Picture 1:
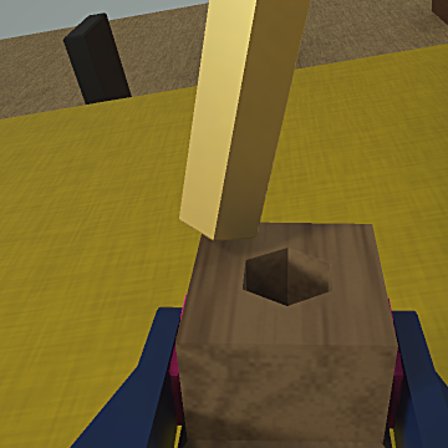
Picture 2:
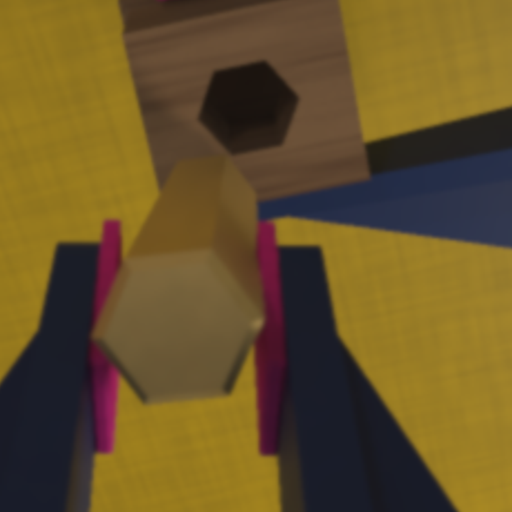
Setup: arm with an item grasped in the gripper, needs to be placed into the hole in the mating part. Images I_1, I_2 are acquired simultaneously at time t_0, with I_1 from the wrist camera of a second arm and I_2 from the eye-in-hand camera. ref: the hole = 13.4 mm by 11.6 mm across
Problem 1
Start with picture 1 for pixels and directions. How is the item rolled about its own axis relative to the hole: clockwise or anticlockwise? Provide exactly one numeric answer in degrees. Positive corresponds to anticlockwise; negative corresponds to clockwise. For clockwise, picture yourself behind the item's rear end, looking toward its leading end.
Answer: -5
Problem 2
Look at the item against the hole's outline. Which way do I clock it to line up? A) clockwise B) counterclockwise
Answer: B
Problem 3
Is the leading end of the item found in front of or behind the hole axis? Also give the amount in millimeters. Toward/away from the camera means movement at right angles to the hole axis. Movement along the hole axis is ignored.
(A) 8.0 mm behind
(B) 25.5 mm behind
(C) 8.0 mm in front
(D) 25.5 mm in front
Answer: A
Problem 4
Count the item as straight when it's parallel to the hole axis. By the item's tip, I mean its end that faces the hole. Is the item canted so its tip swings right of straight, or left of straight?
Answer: Left
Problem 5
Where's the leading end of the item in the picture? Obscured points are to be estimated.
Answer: [220, 221]
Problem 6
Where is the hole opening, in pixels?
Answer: [287, 274]
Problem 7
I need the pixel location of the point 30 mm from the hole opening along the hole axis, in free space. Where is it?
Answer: [291, 42]
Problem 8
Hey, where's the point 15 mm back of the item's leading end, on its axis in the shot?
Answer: [239, 121]
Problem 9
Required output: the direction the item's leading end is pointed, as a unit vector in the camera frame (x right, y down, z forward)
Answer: [-0.22, 0.81, 0.55]
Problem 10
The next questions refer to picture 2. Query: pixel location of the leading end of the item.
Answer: [207, 197]
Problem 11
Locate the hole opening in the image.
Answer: [248, 108]
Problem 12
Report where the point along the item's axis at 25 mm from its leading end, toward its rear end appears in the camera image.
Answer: [199, 233]
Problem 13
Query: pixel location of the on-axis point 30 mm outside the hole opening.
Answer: [262, 186]
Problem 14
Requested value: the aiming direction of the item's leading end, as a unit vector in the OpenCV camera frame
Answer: [0.06, -0.11, 0.99]
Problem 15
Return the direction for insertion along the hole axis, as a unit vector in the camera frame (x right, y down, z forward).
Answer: [0.01, -0.30, 0.95]
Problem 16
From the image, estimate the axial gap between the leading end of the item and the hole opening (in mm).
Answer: 3.7
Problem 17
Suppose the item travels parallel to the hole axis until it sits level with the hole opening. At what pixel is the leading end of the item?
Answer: [207, 188]
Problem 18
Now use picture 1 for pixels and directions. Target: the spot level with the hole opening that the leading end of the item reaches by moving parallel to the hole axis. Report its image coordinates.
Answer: [222, 244]
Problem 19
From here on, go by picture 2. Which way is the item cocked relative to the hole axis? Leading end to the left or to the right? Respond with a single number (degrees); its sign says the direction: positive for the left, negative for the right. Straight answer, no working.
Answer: -1
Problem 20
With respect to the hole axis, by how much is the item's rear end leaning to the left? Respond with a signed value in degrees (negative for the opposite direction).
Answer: 1
